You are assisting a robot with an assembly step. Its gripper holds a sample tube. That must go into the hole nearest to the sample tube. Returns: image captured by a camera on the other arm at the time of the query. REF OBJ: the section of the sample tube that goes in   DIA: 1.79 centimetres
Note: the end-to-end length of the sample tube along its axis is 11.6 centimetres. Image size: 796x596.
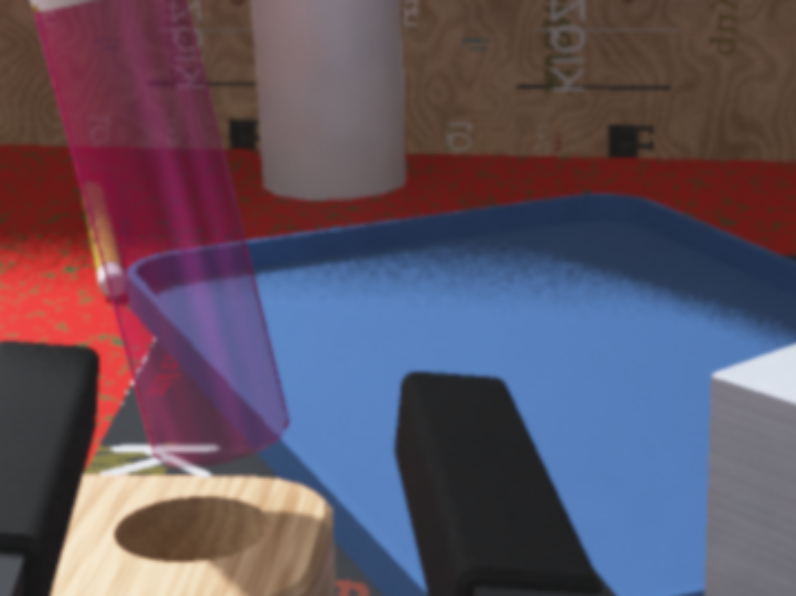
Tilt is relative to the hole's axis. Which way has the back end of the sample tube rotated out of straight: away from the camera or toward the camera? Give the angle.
Away from the camera, 5°

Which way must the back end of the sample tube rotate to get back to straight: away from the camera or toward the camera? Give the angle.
Toward the camera, 5°

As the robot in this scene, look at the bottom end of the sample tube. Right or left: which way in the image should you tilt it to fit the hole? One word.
left

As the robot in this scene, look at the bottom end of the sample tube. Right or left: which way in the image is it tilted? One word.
right

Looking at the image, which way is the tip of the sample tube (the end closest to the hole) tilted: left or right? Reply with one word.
right

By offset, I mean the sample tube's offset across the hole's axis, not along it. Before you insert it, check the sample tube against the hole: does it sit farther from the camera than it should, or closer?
Farther

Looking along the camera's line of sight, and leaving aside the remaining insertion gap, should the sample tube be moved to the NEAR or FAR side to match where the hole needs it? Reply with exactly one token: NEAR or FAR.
NEAR

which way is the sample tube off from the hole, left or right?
right

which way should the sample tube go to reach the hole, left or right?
left

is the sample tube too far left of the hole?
no
